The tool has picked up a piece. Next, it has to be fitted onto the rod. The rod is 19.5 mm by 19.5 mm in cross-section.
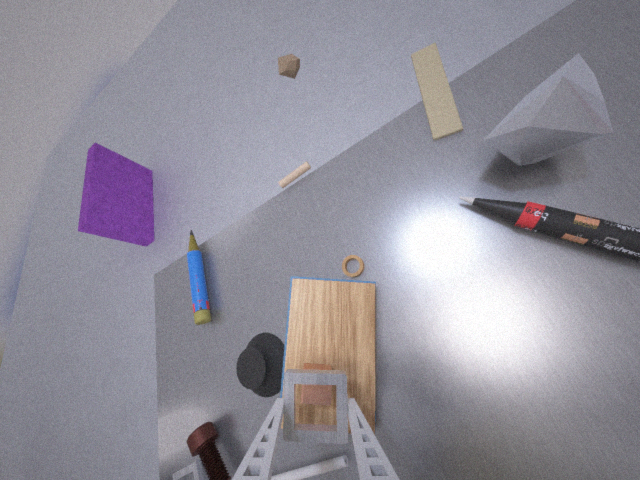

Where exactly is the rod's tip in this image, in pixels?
[316, 388]

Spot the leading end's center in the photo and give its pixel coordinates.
[315, 402]

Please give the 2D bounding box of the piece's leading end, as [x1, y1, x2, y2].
[285, 368, 347, 437]

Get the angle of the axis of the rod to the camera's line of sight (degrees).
17°

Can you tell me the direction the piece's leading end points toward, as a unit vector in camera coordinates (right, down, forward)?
[0.07, 0.13, 0.99]

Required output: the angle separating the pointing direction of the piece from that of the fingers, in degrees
9°

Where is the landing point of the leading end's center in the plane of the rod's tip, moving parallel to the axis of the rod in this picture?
[315, 396]

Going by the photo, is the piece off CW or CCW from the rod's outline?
It's off 4° CCW.

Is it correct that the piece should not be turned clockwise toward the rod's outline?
No

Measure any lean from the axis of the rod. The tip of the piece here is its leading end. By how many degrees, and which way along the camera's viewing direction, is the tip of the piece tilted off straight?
6° toward the camera

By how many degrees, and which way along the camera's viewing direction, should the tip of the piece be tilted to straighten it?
6° away from the camera

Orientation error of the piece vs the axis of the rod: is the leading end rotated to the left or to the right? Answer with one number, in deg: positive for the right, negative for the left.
4

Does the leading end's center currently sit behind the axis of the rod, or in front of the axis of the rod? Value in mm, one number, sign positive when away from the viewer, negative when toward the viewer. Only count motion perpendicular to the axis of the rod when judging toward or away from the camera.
4.8

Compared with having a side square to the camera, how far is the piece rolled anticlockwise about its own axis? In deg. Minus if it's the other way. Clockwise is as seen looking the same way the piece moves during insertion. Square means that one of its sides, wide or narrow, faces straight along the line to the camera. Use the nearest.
9

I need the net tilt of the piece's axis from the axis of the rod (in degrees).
8°
